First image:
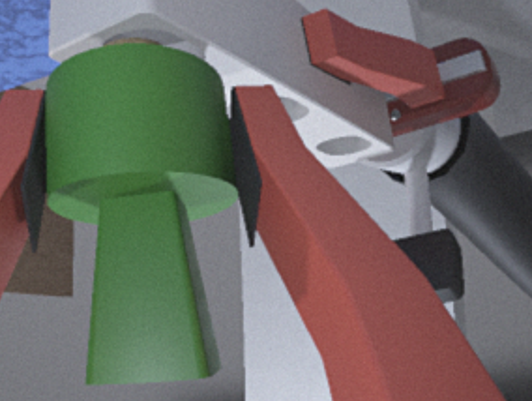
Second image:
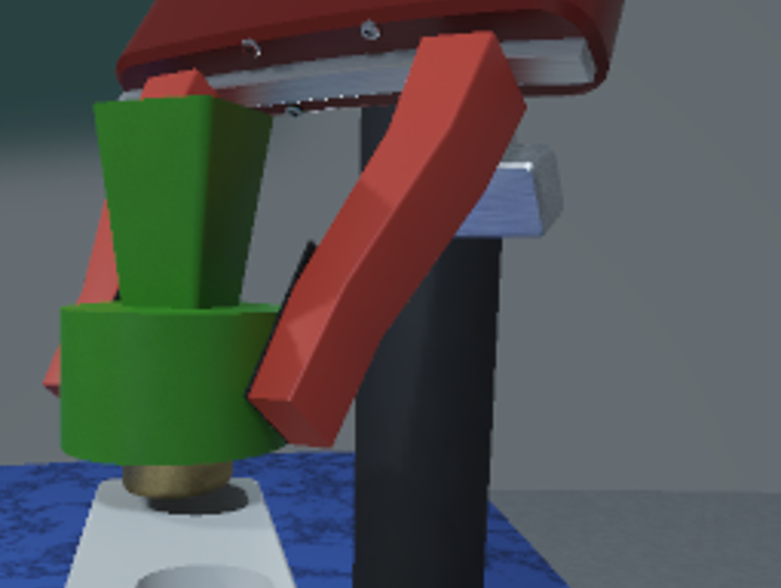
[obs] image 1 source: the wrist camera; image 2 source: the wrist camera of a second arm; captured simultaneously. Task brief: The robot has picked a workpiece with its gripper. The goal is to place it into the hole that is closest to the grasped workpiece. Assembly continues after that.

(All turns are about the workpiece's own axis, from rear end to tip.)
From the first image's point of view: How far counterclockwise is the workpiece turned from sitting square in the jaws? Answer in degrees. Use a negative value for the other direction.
12

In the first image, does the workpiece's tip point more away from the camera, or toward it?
away

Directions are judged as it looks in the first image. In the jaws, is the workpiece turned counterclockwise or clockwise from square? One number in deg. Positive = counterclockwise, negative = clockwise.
12
